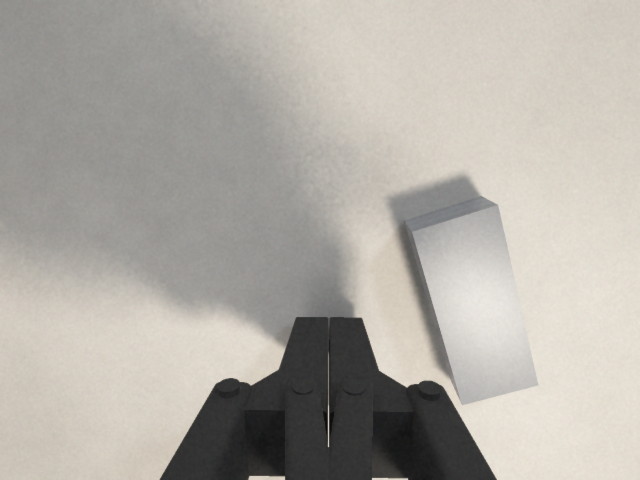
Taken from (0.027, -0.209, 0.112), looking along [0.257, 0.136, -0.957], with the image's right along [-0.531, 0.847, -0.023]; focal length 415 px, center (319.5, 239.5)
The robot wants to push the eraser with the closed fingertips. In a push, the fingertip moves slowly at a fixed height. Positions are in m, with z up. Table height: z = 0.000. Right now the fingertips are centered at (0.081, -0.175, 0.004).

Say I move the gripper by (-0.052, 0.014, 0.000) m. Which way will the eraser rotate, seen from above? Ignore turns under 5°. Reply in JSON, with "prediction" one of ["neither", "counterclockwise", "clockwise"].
{"prediction": "clockwise"}

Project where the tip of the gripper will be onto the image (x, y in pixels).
(480, 222)
